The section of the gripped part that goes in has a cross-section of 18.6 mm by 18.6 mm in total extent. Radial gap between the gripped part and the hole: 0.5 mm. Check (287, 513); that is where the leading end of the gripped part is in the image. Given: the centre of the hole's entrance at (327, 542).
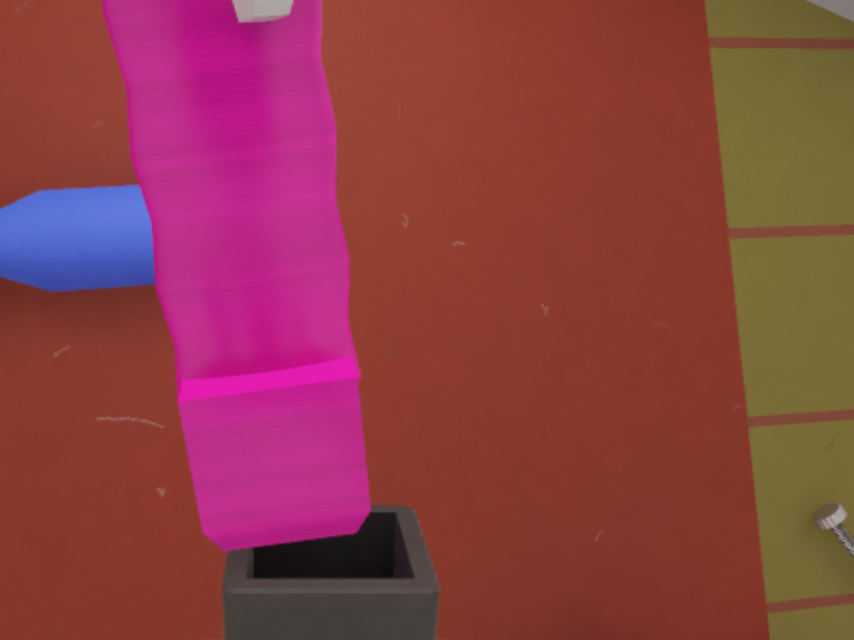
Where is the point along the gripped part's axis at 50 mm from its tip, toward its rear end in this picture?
(220, 55)
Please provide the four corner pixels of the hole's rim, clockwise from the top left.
(252, 511), (396, 511), (414, 578), (246, 578)
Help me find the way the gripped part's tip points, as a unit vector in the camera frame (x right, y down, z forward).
[0.13, 0.90, 0.42]
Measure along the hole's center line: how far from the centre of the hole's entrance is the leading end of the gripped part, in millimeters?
6 mm
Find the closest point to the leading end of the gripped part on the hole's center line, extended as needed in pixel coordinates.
(328, 501)
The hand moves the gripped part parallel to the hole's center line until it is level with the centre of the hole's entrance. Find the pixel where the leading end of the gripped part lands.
(287, 555)
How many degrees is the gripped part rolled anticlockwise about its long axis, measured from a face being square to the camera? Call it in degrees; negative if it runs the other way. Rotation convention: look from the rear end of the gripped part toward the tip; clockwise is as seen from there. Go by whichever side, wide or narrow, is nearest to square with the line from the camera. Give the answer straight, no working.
-1
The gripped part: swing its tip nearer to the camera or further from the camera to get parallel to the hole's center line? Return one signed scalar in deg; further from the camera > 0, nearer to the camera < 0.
-2
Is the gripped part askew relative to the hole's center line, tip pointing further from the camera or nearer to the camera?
further
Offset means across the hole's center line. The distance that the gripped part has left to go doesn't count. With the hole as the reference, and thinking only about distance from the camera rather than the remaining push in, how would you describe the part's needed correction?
Further from the camera
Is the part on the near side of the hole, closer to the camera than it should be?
Yes
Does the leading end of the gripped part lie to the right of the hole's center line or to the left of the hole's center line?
left
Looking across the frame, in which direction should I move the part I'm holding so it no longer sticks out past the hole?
To the right.
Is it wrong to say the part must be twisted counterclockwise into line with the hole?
Yes
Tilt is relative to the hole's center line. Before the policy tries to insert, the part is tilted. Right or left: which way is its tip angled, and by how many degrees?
Right, 7 degrees
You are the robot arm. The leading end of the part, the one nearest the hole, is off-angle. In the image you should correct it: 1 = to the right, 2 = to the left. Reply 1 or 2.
2
